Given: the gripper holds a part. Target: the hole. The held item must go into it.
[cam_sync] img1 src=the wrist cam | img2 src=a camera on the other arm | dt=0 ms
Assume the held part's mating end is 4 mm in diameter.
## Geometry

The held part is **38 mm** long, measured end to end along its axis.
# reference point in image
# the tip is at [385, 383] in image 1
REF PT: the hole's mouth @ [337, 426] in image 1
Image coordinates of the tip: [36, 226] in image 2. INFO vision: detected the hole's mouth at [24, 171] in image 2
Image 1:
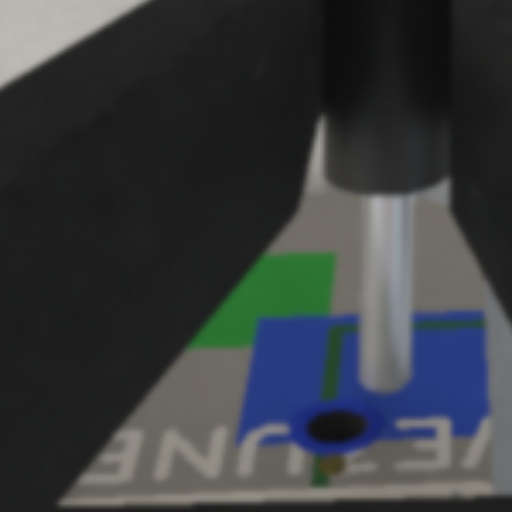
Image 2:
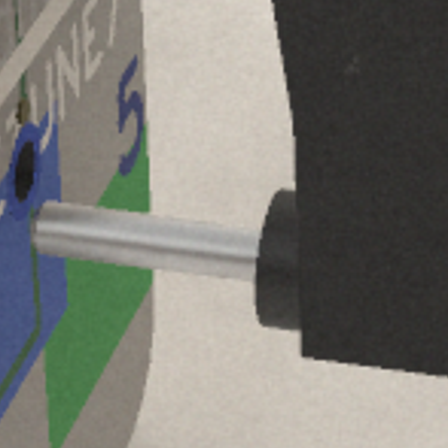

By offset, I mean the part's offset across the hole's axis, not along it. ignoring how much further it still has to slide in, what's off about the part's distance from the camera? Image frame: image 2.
it's too close
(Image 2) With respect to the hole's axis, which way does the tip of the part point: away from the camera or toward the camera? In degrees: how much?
0°
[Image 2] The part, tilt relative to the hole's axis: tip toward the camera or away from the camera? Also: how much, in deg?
0°
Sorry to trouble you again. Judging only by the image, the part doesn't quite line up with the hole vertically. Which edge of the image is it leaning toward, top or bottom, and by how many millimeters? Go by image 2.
Bottom, 3.9 mm
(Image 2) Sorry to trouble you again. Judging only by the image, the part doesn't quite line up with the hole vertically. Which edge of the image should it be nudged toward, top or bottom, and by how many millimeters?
Top, 3.9 mm
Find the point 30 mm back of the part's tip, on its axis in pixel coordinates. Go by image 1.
[391, 18]
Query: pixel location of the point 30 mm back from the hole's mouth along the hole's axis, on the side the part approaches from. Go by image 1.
[342, 56]
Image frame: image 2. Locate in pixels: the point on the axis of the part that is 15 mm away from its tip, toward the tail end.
[233, 252]
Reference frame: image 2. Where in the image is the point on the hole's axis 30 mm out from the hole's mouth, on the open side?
[418, 222]
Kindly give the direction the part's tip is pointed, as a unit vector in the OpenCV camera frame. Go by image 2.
[-0.98, -0.13, 0.15]
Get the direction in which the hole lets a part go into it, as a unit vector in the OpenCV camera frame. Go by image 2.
[-0.98, -0.13, 0.15]
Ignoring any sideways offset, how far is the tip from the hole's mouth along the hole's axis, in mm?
2.0 mm
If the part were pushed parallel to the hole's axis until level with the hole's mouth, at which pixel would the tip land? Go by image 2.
[10, 222]
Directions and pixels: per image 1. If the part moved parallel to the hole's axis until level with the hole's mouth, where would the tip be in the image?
[384, 408]
